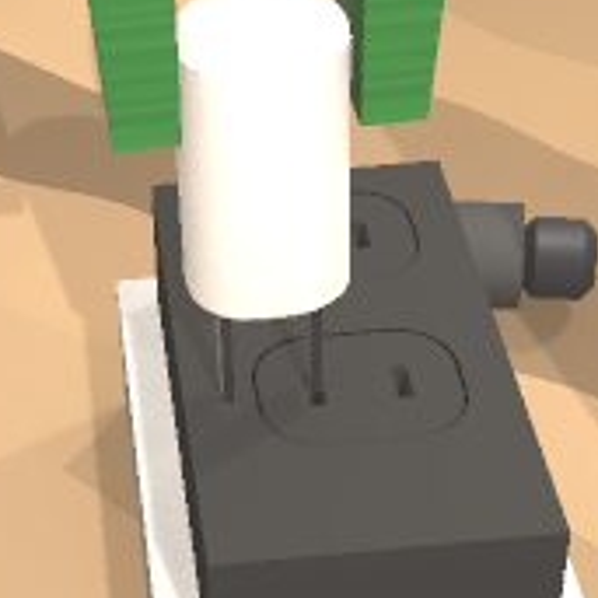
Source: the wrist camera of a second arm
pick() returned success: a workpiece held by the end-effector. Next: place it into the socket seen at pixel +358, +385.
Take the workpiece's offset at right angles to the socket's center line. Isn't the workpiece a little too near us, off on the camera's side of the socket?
Yes
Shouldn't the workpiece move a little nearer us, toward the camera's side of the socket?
No
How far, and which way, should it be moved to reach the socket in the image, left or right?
12.9 mm right
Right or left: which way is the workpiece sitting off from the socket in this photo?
left
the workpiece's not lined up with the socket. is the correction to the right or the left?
to the right
